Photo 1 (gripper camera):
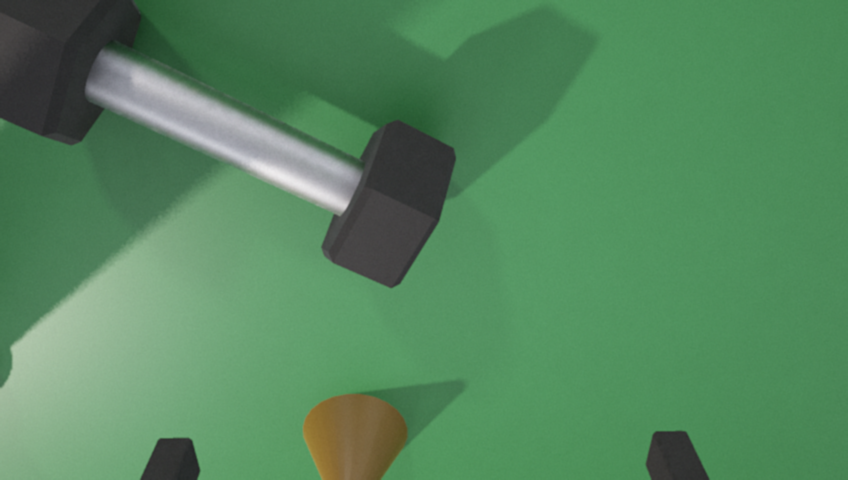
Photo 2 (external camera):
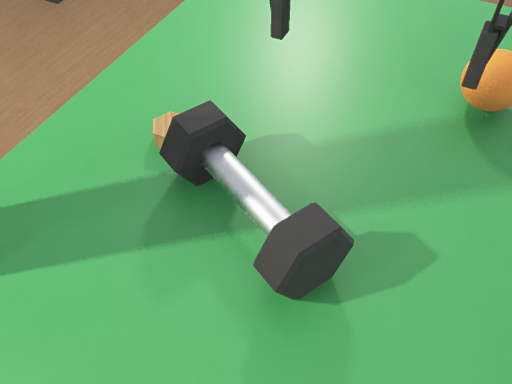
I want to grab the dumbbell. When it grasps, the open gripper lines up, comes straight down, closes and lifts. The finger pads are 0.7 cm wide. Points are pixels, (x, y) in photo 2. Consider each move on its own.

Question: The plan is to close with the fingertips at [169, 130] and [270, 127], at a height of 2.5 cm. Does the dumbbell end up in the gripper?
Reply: No

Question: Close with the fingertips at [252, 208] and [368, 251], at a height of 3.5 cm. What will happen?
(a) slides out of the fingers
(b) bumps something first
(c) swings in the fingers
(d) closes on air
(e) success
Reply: b
